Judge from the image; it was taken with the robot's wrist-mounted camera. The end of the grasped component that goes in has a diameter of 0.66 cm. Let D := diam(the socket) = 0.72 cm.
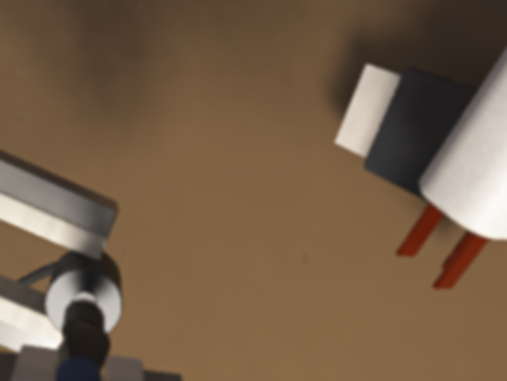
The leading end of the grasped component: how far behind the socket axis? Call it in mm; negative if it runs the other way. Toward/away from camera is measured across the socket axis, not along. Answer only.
-1.5
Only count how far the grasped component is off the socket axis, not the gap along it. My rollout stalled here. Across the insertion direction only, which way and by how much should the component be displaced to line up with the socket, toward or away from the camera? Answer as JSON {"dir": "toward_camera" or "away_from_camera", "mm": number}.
{"dir": "away_from_camera", "mm": 1.5}
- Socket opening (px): (83, 305)
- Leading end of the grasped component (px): (85, 308)
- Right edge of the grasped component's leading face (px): (97, 310)
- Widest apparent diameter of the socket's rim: 26 px
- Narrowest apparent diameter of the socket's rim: 24 px
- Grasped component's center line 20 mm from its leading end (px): (82, 337)
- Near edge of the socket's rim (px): (85, 293)
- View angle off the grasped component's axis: 20 deg
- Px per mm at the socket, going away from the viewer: 3.4
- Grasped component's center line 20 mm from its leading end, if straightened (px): (82, 337)
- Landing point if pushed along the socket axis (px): (86, 300)
